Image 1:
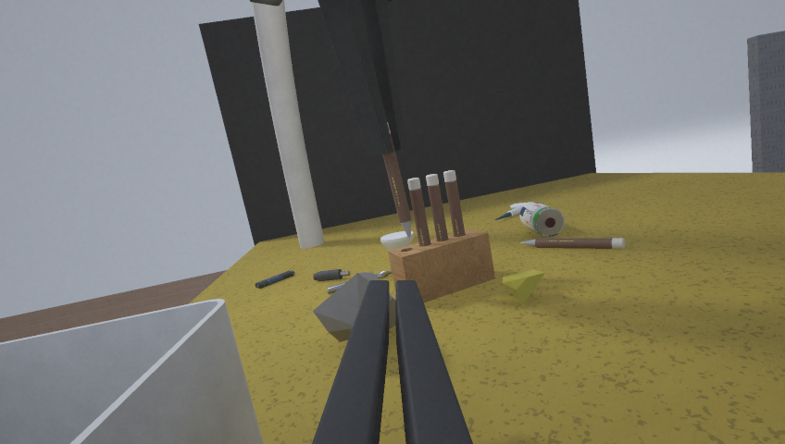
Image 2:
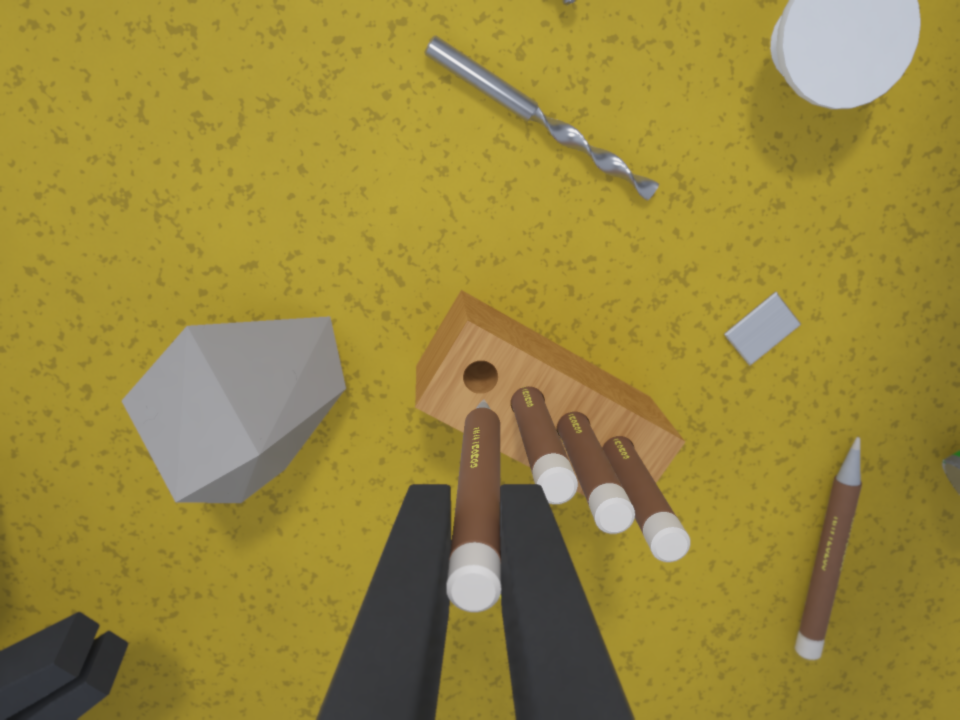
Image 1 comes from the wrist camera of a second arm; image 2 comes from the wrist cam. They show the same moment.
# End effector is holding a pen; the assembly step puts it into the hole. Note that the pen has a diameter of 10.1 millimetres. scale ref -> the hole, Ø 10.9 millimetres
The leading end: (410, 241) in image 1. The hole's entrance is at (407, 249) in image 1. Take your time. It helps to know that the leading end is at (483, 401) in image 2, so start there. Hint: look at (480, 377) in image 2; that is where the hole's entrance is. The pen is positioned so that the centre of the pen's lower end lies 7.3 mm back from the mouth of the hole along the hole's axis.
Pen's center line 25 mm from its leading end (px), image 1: (403, 212)
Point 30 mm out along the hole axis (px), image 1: (400, 215)
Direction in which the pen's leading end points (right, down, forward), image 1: [0.24, 0.94, 0.22]
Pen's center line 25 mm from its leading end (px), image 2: (481, 434)
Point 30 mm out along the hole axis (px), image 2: (488, 413)
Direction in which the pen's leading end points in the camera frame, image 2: [0.03, -0.31, 0.95]
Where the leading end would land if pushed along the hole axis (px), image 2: (481, 392)
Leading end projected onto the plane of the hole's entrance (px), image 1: (412, 249)
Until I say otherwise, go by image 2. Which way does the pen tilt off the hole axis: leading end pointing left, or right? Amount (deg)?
5° right
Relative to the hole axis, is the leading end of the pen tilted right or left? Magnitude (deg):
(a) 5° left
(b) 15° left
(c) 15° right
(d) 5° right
d
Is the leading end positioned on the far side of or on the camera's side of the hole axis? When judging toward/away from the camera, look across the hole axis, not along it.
Far side
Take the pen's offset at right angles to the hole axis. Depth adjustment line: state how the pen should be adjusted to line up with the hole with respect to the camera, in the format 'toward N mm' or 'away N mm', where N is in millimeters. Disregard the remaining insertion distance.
toward 5.1 mm
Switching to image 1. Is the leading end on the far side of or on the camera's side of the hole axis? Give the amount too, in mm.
2.8 mm to the camera's side
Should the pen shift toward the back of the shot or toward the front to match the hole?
Toward the back
